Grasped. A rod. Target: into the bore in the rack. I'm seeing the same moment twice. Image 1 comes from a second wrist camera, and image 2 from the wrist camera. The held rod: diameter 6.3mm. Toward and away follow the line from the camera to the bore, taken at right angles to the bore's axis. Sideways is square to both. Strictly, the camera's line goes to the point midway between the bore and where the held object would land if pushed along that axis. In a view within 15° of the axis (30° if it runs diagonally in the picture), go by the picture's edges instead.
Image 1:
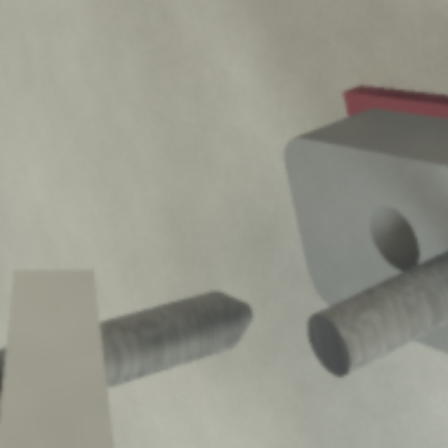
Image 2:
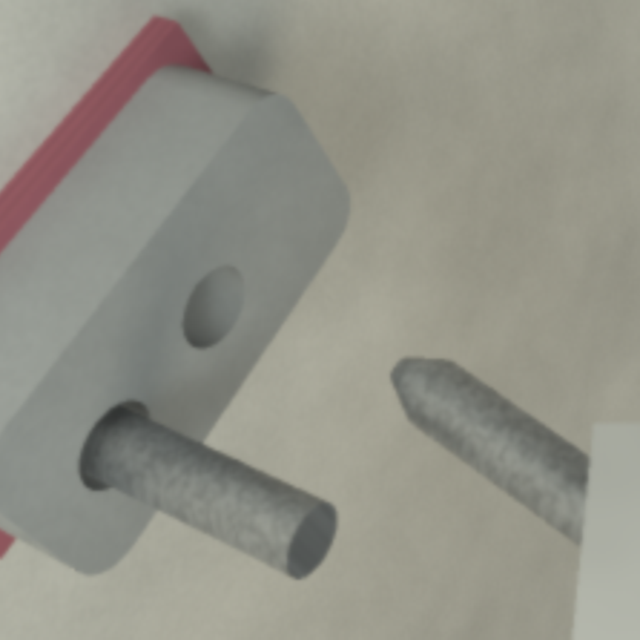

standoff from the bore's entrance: 22.8 mm
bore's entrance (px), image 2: (214, 307)
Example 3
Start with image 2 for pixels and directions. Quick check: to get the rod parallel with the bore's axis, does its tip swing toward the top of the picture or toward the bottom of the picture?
down
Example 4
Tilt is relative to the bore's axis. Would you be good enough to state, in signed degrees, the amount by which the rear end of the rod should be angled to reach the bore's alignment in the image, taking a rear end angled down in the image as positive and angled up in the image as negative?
-12°
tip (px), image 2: (399, 368)
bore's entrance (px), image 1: (393, 237)
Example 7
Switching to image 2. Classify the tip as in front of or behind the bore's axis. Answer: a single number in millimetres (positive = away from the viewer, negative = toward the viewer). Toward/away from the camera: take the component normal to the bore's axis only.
-0.9
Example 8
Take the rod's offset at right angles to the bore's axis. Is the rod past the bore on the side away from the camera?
No
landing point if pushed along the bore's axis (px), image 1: (392, 245)
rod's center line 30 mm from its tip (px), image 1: (28, 377)
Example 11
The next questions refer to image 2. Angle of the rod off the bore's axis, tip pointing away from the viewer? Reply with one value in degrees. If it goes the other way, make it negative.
-8
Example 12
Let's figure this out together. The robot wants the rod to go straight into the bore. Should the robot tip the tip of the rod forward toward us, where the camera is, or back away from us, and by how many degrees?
Back away from us, 8 degrees.
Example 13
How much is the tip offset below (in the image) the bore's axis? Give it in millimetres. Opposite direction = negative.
-1.0
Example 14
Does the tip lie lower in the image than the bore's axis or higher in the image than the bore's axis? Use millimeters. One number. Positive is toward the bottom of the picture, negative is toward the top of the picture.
-1.0
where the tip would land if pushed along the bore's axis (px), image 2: (213, 295)
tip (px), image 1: (245, 312)
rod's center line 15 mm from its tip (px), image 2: (530, 462)
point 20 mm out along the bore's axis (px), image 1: (265, 295)
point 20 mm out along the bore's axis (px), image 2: (375, 371)
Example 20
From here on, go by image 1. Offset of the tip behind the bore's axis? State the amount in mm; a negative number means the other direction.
+1.1
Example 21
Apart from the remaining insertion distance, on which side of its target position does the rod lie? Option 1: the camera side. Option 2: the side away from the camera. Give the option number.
2
